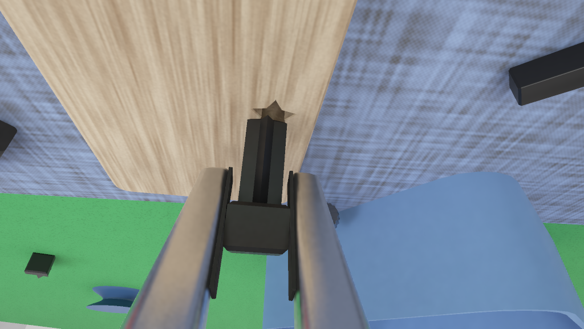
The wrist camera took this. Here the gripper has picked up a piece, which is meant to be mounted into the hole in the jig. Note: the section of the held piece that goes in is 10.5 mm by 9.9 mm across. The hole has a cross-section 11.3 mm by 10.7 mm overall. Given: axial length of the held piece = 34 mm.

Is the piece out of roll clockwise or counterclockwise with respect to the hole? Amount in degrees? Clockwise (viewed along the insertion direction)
2° counterclockwise
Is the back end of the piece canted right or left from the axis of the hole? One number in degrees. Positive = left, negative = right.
1
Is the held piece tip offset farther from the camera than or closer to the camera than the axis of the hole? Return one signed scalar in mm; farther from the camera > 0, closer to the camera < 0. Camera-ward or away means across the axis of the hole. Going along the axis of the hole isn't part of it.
1.3
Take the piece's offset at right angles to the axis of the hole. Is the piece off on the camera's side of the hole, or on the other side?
the other side
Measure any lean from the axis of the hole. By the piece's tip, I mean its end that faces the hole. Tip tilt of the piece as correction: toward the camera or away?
As correction, the tip should be tilted 15° away from the camera.
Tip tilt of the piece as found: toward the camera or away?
As found, the tip is tilted 15° toward the camera.
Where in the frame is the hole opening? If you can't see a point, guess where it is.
(273,116)
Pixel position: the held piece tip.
(267,122)
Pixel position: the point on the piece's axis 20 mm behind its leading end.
(260,195)
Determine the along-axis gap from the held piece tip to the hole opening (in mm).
1.1
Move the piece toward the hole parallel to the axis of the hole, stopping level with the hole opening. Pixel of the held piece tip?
(267,119)
